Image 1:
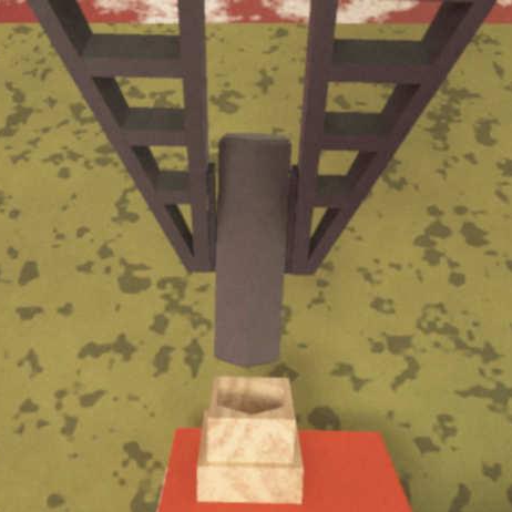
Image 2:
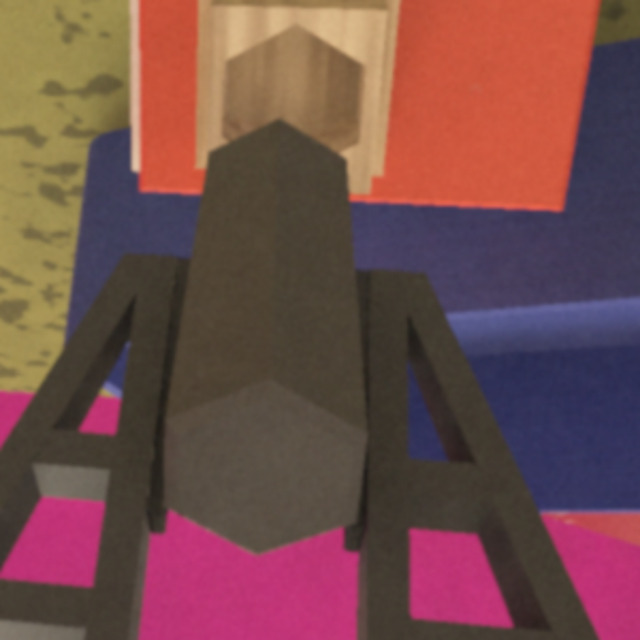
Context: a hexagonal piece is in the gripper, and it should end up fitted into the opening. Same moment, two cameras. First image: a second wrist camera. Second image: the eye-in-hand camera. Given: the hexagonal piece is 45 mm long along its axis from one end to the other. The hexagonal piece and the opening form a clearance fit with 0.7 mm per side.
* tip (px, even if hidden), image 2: (275, 187)
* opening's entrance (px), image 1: (251, 396)
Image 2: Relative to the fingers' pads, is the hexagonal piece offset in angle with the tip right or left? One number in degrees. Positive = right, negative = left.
-1
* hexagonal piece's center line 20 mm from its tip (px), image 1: (250, 263)
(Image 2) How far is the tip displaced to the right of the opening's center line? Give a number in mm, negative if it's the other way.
-1.2
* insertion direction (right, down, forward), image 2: [0.13, -0.48, 0.87]
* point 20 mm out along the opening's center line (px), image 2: (288, 175)
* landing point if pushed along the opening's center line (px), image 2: (278, 142)
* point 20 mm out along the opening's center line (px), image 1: (253, 311)
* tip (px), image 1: (246, 353)
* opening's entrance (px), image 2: (292, 102)
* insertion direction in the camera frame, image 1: [-0.02, 0.97, 0.25]
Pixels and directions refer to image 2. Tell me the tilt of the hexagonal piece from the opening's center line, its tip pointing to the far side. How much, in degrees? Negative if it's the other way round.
-3
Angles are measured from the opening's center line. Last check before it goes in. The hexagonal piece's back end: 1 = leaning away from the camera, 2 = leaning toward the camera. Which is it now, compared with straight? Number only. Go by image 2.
1
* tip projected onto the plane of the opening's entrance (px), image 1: (245, 406)
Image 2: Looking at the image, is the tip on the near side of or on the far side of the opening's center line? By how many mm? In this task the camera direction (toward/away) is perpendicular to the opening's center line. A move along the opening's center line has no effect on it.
far side, 4.6 mm
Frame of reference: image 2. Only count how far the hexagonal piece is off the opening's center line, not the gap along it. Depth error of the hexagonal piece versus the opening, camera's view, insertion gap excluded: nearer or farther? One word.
farther
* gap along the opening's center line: 12.2 mm
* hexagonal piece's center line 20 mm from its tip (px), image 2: (270, 289)
